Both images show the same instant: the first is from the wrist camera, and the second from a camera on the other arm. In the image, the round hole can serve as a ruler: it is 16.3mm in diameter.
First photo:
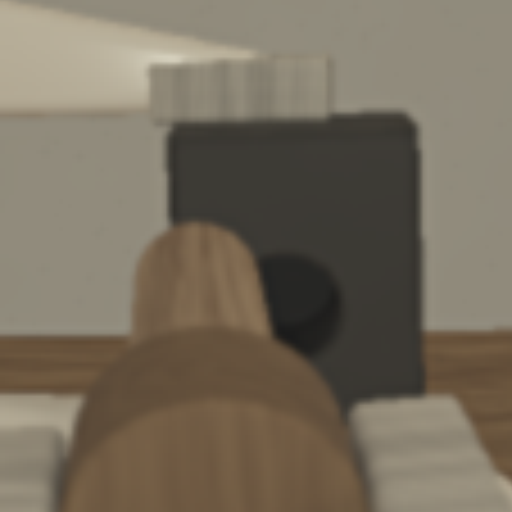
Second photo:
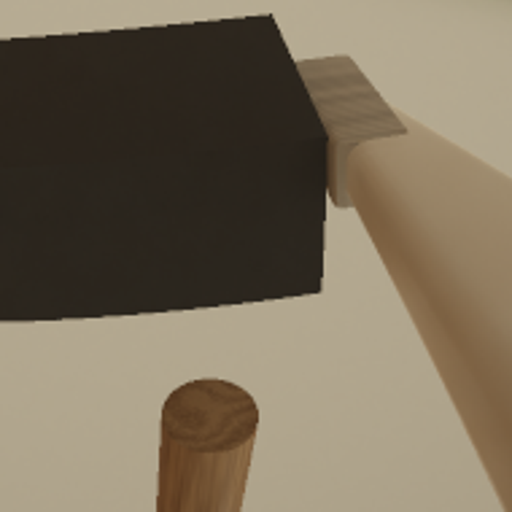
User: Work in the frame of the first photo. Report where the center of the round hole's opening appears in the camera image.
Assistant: (285, 311)
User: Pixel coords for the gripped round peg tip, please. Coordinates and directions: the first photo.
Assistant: (195, 282)
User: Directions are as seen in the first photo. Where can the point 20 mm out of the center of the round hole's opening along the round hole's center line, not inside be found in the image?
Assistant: (285, 345)
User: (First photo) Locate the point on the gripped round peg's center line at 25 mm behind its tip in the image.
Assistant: (200, 346)
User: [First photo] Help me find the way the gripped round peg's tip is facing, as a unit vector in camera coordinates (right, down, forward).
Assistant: [-0.02, -0.15, 0.99]
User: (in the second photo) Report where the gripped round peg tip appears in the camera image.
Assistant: (210, 414)
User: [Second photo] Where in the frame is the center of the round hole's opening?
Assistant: (125, 247)
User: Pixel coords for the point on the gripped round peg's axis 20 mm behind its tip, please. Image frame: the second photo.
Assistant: (202, 476)
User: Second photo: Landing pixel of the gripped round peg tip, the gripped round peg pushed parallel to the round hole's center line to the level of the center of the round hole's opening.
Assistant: (204, 287)
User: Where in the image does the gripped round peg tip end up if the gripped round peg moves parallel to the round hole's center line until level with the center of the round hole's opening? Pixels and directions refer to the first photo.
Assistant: (207, 241)
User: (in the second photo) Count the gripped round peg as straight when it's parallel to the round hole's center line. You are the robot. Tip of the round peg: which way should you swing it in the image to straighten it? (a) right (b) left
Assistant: b
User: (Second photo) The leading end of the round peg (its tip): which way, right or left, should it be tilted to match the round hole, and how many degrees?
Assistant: Left, 5°
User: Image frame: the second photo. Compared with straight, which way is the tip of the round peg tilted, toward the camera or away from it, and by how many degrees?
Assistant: Toward the camera, 4°
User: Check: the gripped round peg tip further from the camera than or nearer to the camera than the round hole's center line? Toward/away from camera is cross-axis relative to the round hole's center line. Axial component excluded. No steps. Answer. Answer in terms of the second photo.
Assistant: Nearer
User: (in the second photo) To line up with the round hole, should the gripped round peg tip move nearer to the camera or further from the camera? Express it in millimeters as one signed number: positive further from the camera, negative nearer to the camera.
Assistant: 10.8
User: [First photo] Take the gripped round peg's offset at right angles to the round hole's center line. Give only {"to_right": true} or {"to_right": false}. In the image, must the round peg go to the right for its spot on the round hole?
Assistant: {"to_right": true}
